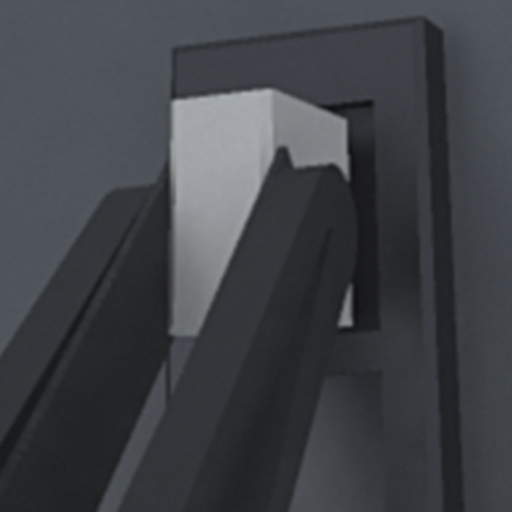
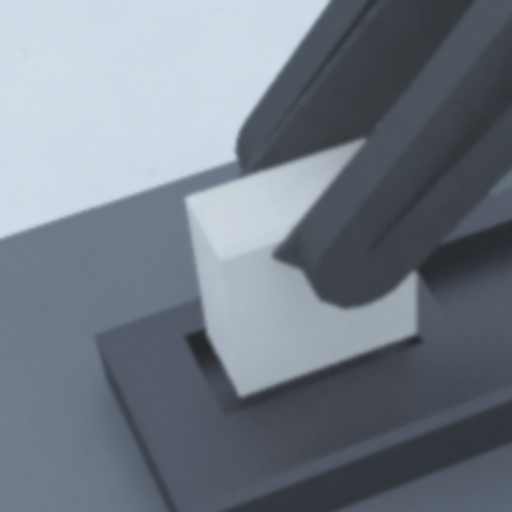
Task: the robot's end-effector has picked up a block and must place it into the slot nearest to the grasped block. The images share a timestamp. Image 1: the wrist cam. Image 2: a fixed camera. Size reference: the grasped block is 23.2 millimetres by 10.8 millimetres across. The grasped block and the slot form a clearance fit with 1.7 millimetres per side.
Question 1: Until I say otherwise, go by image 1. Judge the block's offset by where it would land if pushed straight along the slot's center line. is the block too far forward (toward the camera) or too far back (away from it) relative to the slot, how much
too far back, 0.9 mm

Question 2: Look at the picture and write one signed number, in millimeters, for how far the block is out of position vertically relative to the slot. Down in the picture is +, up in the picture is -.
+1.1 mm
